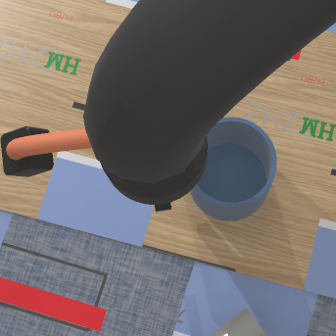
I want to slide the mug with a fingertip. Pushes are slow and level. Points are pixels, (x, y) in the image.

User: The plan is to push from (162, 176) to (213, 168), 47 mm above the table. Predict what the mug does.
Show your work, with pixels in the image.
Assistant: In the image, it goes mostly right.
The center of mass is at (224, 168).
The push's line passes through the center of mass.
Pushing right, through the center of mass, slides it with almost no turn.
Answer: It slides along with almost no turn.
